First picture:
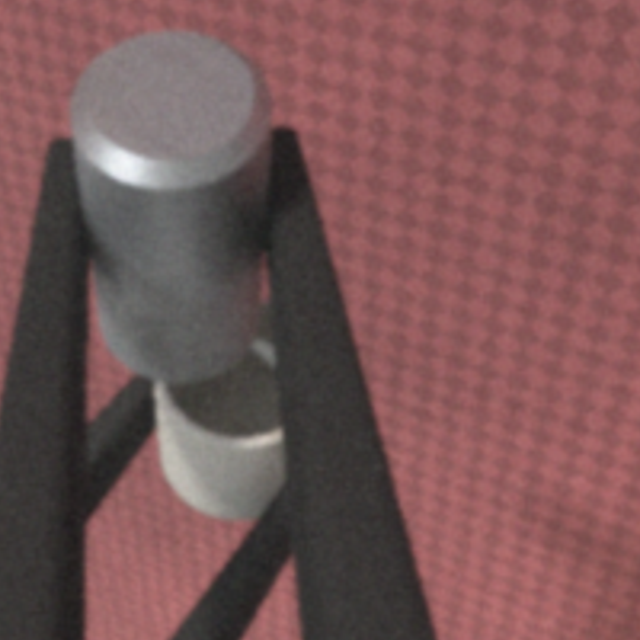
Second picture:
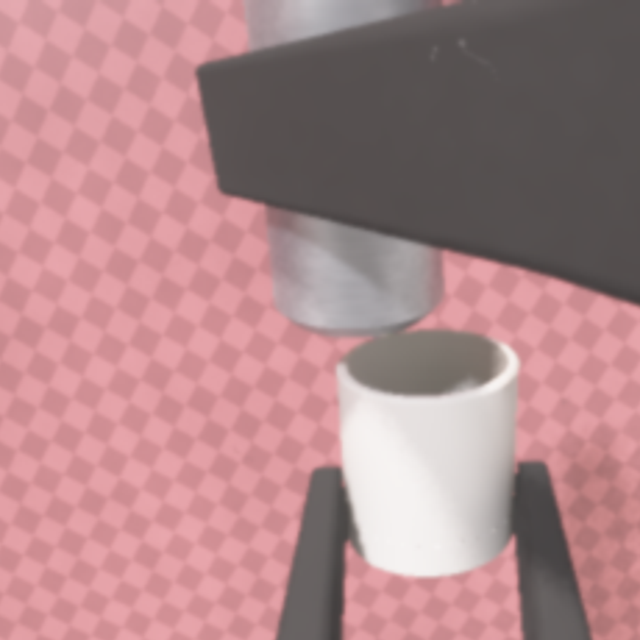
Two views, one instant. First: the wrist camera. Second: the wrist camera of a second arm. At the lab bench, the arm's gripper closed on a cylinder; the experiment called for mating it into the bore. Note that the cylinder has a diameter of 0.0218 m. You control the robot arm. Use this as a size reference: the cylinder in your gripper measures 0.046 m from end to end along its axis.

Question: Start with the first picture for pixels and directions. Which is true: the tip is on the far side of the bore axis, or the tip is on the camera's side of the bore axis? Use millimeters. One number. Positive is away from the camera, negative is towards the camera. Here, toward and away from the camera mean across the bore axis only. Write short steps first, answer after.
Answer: The first picture: tip at [179, 319], bore at [241, 367]
The second picture: tip at [360, 311], bore at [427, 361]
Let g be the gap along the axis, d the offset away from the first picture's camera, and s the offset to the right in the first picture
s ≈ -8.5 mm
In the first picture it looks 6.2 mm out along the axis: 0.48 g + 0.88 d + 0.04 s = 6.2
In the second picture it looks 6.5 mm out along the axis: 0.92 g + 0.31 d + 0.24 s = 6.5
Solving: g = 8.3 mm, d = 2.9 mm
=> 2.9

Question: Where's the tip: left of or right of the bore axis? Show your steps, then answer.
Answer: Tip at [179, 319], bore at [241, 367]
Gap along the axis ≈ 8.3 mm
Pushed straight in, it lands at [180, 349]
Its miss has a component of 60.5 px left
Scale that way ≈ 7.11 px/mm
Offset = 60.5 / 7.11 = 8.5 mm
=> Left

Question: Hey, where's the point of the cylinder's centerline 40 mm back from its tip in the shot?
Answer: [171, 133]

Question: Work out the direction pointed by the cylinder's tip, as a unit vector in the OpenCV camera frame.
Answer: [0.07, 0.49, 0.87]

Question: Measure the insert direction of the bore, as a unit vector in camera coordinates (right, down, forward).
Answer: [0.07, 0.49, 0.87]

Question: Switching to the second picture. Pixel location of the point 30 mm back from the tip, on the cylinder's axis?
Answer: [345, 50]

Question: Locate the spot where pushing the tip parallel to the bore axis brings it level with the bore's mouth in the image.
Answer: [363, 372]

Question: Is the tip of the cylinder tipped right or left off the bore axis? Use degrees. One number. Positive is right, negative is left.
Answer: 0
